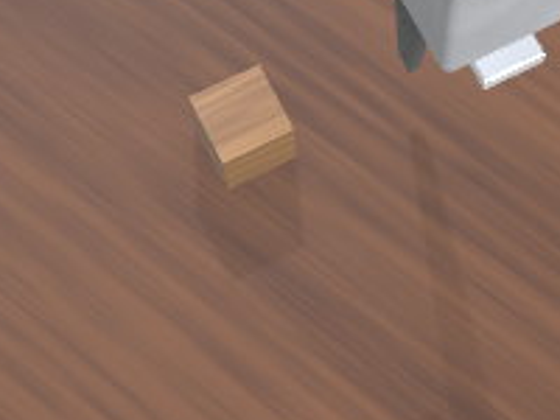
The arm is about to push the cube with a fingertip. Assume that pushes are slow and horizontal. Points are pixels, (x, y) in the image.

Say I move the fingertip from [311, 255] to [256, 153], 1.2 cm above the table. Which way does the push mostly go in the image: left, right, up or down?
up

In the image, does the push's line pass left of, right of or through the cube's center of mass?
Through it

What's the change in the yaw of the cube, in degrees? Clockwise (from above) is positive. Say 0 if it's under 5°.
0
